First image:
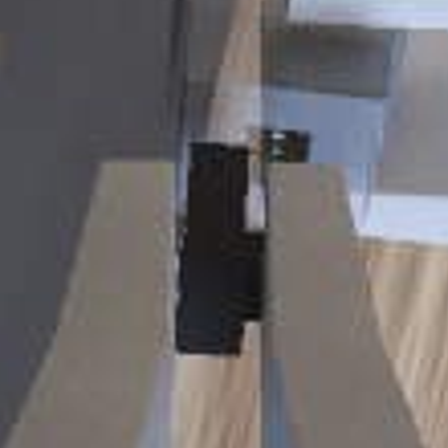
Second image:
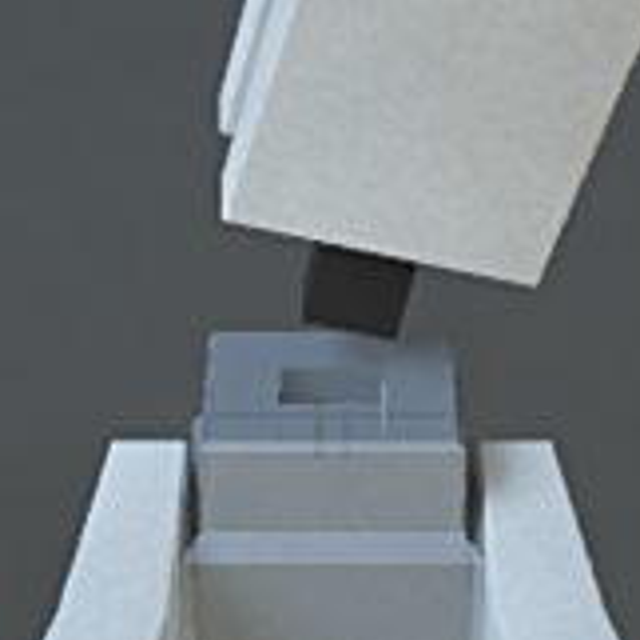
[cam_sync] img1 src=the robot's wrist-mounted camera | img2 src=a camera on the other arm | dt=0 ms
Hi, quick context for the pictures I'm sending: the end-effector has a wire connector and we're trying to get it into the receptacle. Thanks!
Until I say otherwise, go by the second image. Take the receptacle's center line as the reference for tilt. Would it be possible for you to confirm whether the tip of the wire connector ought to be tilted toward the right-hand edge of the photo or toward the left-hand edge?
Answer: It ought to be tilted toward the right-hand edge.

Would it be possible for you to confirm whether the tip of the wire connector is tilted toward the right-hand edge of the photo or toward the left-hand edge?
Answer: It is tilted toward the left-hand edge.

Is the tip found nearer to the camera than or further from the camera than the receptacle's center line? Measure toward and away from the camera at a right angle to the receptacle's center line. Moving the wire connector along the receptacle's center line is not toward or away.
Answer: further

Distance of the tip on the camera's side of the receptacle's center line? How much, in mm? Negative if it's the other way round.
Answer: -4.4

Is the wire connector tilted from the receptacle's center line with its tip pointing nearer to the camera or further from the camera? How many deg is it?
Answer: further, 2.6°

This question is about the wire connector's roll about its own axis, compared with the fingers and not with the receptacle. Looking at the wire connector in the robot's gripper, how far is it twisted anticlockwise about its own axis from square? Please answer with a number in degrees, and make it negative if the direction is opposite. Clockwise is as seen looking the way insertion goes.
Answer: -2.4

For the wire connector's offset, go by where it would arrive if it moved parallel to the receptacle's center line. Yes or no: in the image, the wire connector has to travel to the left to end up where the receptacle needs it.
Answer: Yes

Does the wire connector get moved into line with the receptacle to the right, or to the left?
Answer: left

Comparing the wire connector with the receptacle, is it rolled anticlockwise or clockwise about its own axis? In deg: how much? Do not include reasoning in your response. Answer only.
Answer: anticlockwise, 1.2°

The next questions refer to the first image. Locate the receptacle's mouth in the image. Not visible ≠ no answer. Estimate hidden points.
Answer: (276, 159)

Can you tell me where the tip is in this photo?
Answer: (217, 176)

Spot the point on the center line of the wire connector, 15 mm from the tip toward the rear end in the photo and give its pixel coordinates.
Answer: (210, 310)

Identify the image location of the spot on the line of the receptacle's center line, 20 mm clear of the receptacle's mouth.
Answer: (255, 379)

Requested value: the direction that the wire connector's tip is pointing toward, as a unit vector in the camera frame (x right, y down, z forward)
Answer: [0.04, -0.52, 0.85]

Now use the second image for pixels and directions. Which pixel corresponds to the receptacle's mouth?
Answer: (332, 385)

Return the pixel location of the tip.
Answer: (346, 316)

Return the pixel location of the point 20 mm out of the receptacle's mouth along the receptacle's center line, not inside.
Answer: (332, 130)

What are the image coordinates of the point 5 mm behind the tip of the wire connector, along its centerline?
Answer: (363, 258)

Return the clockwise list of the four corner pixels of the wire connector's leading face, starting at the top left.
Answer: (300, 290), (392, 309), (394, 343), (300, 324)

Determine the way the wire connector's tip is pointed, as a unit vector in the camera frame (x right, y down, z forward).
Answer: [-0.24, 0.86, 0.45]

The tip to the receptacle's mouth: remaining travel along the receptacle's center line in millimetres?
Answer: 3.1 mm

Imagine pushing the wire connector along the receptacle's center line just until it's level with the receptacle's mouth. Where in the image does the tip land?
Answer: (346, 353)

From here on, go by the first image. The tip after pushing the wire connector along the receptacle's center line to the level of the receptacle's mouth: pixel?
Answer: (221, 144)

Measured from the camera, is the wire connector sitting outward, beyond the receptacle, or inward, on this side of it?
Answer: Inward

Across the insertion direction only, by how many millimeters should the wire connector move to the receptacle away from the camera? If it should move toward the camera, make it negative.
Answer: +1.1 mm
